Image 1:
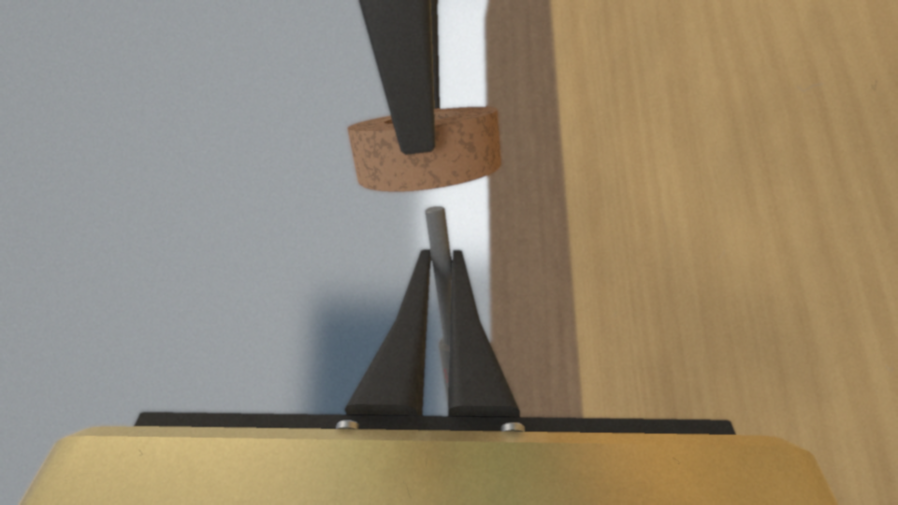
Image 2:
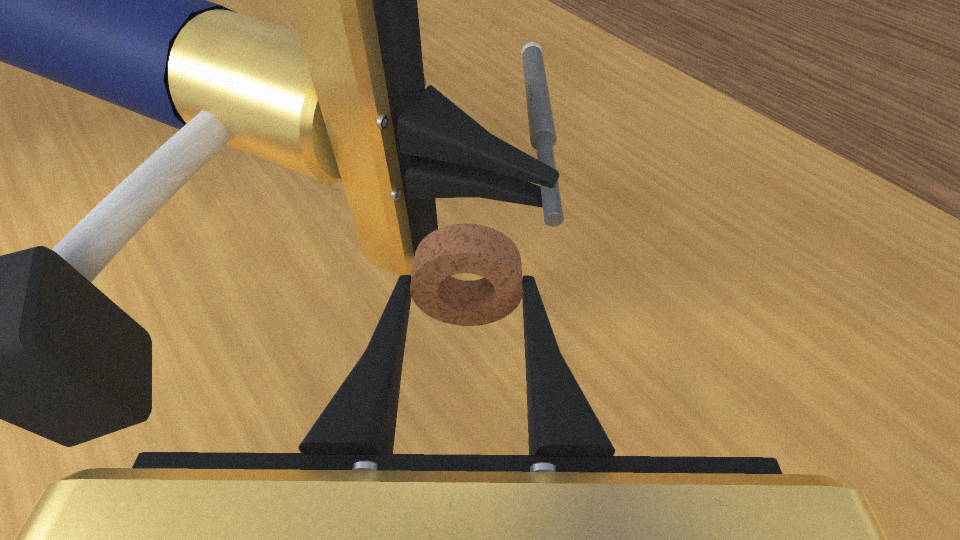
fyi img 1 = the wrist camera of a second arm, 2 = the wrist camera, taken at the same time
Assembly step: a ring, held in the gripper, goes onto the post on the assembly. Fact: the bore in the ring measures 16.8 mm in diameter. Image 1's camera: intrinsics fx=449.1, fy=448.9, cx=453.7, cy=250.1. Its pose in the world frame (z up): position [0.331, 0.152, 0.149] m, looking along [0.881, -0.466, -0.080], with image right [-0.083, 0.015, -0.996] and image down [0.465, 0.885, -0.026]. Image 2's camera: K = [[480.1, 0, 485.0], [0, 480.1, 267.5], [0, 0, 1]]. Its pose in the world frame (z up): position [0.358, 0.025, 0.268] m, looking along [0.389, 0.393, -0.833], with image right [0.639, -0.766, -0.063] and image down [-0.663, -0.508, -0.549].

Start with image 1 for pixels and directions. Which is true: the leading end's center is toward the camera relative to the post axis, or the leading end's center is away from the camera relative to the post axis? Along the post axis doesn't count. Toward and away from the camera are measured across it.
toward

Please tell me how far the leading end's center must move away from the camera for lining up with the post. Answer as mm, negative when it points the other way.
28

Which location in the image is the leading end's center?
(429, 171)

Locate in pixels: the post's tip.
(434, 208)

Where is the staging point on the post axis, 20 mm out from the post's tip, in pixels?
(425, 141)

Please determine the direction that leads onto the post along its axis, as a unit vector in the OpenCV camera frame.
[0.11, 0.92, 0.39]

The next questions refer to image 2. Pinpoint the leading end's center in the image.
(467, 262)

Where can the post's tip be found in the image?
(554, 220)

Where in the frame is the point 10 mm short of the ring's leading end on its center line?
(466, 287)

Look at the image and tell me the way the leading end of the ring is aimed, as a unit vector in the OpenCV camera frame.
[0.01, -0.73, 0.68]

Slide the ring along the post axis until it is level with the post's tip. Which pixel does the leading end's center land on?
(469, 224)

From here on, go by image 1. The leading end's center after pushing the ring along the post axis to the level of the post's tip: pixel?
(439, 241)
